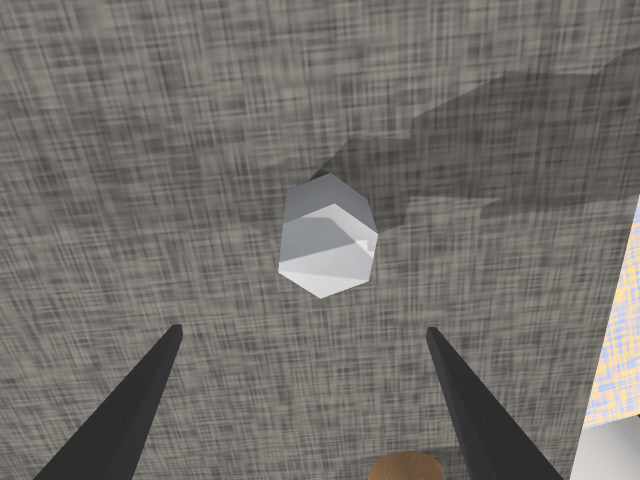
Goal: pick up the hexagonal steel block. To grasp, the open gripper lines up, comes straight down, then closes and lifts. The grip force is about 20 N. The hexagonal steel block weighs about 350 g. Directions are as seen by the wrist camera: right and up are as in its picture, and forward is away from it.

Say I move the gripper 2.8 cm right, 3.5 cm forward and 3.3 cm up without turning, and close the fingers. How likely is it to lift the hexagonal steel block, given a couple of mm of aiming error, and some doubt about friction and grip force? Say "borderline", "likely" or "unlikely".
likely

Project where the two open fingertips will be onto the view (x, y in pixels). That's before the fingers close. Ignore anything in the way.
(275, 233) and (473, 237)
